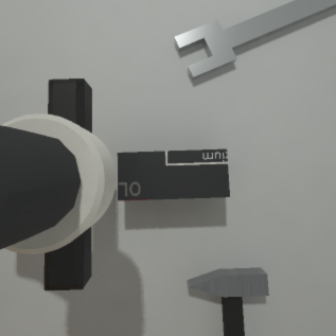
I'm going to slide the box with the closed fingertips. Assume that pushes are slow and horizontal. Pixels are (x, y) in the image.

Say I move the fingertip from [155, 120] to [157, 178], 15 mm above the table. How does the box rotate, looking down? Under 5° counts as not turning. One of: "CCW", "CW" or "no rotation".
CCW
